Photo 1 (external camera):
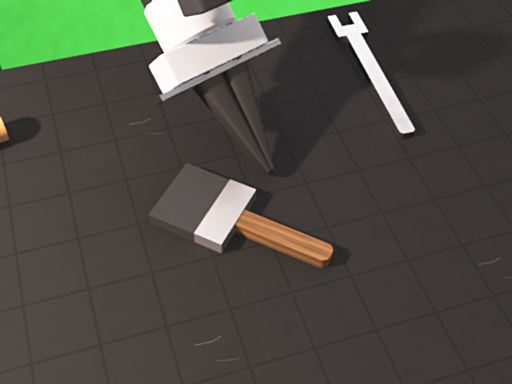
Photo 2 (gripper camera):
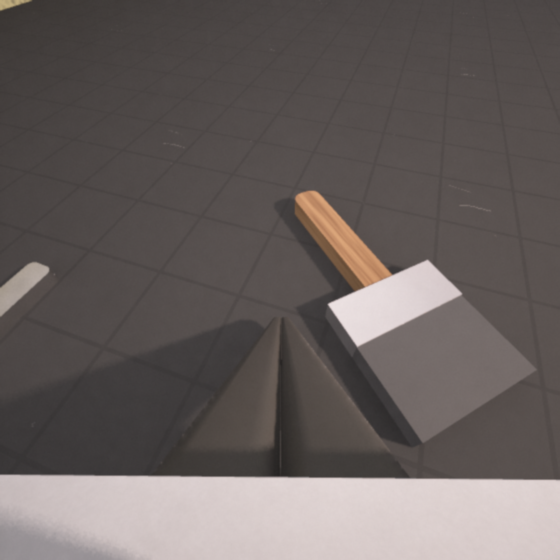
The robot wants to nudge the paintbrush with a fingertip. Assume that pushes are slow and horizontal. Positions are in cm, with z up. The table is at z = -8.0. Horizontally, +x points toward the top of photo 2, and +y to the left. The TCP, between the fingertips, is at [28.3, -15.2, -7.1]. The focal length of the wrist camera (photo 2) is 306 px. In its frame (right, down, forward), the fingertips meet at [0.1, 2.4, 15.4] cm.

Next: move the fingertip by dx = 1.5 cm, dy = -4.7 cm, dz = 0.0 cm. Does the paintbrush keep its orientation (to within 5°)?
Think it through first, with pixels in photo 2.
The push goes from [281, 328] to [370, 303].
In photo 2, it goes mostly right.
The center of mass is at [389, 302].
The push's line passes through the center of mass.
Pushing right, through the center of mass, slides it with almost no turn.
Answer: Yes

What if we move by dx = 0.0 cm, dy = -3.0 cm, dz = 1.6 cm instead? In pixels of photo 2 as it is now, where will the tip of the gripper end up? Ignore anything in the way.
[345, 312]

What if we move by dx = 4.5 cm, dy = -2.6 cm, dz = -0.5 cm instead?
[324, 265]
